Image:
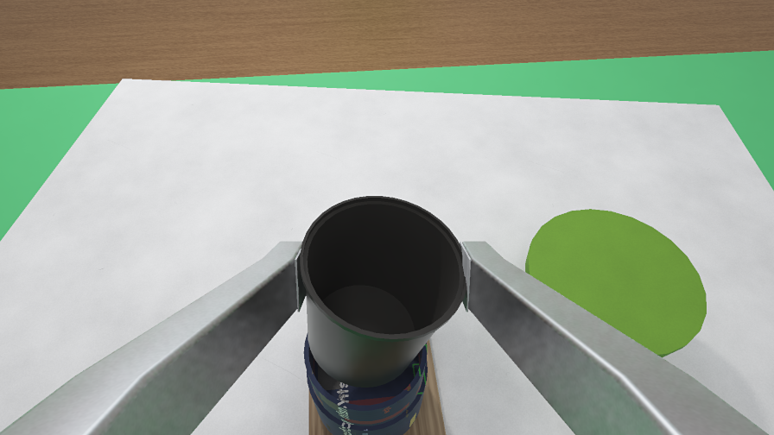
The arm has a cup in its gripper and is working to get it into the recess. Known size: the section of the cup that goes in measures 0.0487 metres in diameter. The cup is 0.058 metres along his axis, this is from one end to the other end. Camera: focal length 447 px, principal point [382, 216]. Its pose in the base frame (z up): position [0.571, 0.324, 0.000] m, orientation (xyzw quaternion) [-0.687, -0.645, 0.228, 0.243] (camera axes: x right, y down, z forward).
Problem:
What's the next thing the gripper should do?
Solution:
Tilt the cup's top 10° left, pivoting on its bottom. Move the cup 0.003 m towards the camera. Then push it straight in.

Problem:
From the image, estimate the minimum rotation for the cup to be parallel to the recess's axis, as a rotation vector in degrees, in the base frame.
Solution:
[10, 0, 0]

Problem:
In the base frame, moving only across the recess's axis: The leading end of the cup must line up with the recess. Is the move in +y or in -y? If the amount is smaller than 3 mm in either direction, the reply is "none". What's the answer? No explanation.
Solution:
none

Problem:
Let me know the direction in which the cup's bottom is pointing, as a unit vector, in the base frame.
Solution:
[0.01, -0.17, -0.99]
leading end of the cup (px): [363, 332]
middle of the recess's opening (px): [365, 346]
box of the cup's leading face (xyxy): [308, 284, 416, 387]
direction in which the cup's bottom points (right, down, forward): [-0.17, 0.63, 0.76]
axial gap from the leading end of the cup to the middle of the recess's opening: 0.008 m
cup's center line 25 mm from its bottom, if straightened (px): [361, 305]
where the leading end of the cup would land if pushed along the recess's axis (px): [363, 339]
